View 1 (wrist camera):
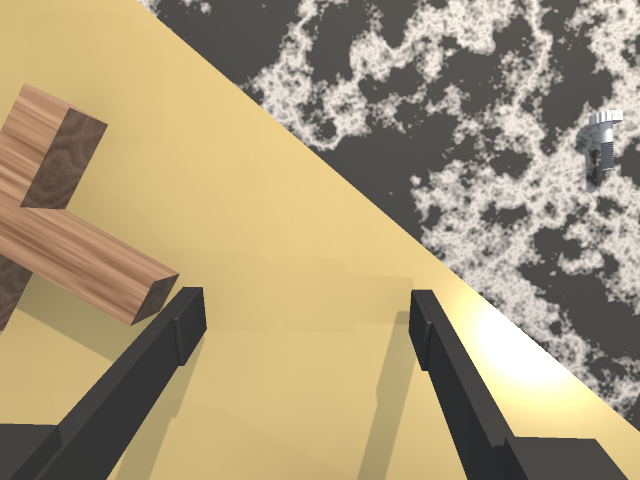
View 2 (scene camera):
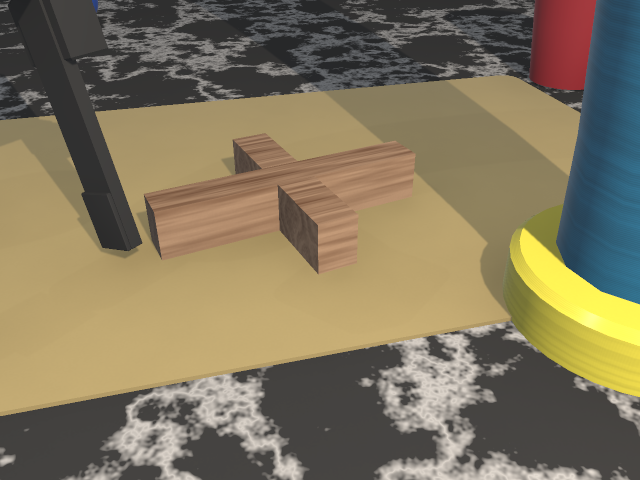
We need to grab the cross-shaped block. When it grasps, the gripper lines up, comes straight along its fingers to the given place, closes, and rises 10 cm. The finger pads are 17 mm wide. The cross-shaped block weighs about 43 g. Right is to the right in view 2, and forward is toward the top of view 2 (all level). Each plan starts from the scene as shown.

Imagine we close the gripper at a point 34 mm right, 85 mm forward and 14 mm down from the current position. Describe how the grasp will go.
A finger hits the table on the way in.

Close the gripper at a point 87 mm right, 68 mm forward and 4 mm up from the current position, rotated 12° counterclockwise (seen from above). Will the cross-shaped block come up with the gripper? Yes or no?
Yes

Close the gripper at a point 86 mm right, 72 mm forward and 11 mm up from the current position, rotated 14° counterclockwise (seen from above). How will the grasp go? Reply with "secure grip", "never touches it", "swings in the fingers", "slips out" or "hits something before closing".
secure grip

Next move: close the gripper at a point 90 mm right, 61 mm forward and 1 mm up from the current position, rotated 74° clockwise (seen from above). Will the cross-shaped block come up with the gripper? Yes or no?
Yes

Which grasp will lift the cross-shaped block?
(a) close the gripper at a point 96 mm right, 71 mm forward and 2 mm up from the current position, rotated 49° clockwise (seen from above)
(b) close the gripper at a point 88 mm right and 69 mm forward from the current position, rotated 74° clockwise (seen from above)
(b)

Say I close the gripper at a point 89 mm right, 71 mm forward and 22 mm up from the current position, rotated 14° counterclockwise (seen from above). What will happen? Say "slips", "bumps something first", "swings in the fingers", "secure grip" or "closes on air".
closes on air

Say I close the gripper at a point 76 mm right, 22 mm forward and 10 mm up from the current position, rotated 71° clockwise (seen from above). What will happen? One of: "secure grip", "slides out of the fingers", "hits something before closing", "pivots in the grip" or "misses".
hits something before closing

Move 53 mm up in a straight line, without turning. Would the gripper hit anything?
No

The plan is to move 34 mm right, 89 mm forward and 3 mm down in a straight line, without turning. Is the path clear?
No.

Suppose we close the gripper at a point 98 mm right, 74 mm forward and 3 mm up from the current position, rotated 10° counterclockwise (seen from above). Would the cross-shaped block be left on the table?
No
